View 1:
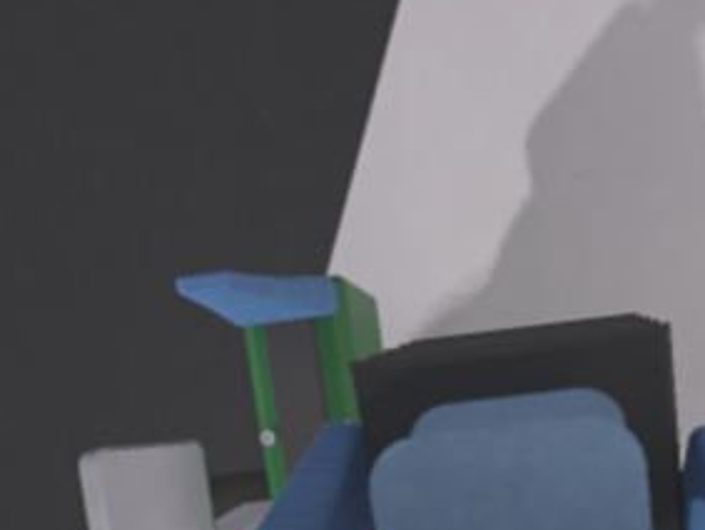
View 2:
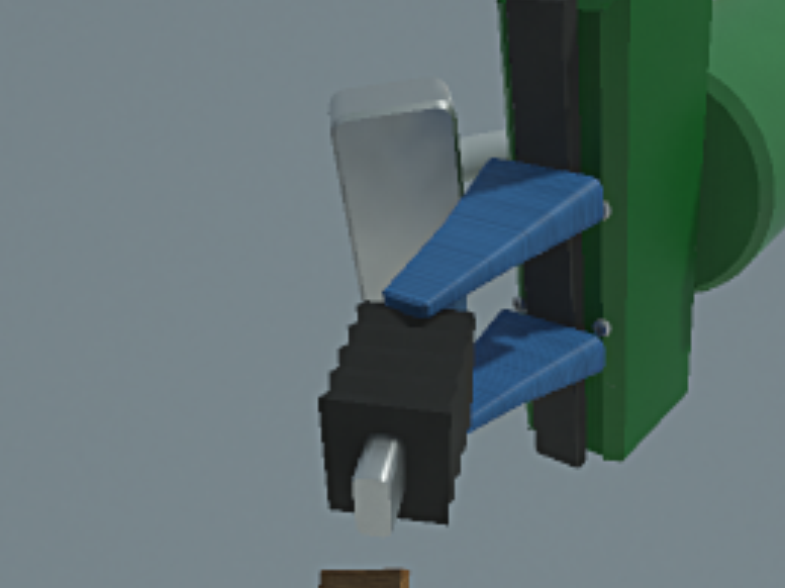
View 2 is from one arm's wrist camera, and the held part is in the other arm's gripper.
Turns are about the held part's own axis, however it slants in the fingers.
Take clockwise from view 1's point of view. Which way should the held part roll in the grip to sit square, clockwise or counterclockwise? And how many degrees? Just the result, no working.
8 degrees clockwise
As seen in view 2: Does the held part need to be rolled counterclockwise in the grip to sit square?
Yes
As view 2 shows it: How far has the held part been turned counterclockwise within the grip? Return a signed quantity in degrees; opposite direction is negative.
-8
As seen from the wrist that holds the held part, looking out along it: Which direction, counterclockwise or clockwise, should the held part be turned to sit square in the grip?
Clockwise
